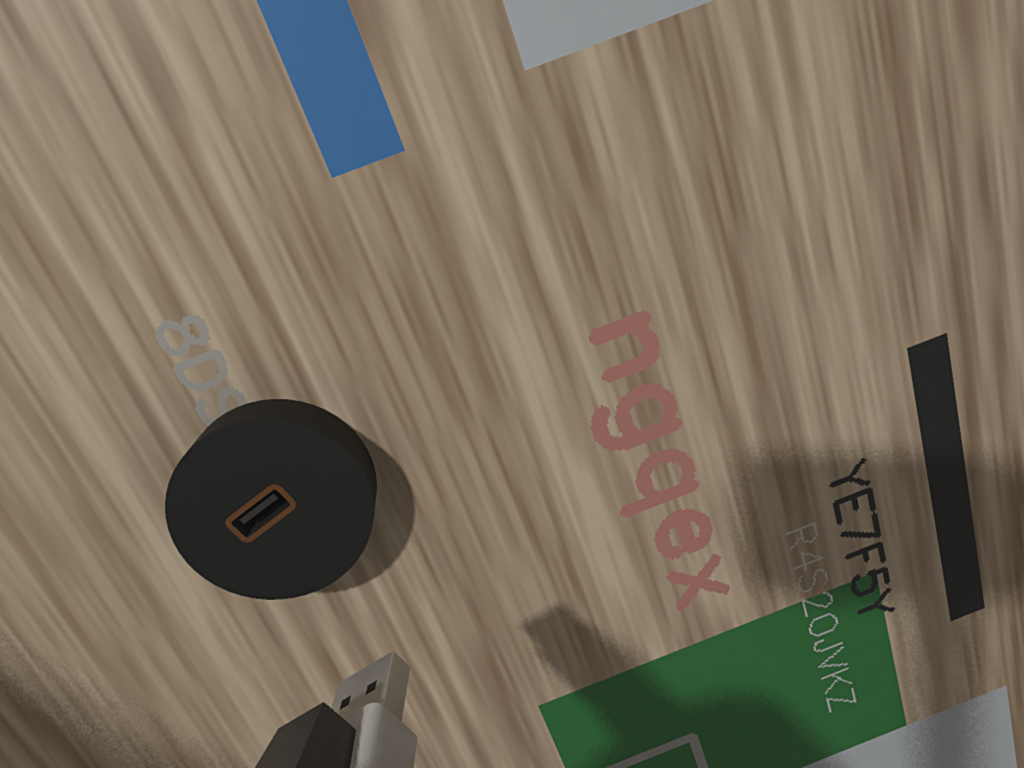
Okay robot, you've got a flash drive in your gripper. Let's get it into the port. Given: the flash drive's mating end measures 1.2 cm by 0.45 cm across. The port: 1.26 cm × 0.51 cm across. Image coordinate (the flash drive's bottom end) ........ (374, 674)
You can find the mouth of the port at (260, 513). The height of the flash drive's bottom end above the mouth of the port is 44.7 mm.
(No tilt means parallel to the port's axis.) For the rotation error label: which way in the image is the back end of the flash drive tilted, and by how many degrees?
Left, 5°
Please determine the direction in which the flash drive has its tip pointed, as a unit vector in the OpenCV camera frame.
[-0.01, -0.40, 0.92]
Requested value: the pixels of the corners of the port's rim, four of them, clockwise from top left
(230, 522), (275, 488), (291, 504), (246, 538)
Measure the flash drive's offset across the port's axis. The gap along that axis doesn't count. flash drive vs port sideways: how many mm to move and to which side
27.3 mm, left
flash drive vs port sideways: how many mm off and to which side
27.3 mm, right
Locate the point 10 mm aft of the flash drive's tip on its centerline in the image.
(362, 727)
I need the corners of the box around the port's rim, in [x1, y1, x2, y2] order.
[230, 488, 291, 538]
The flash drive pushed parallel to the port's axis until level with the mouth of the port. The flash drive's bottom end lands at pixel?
(385, 536)
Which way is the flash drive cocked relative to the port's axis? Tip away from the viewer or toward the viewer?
Toward
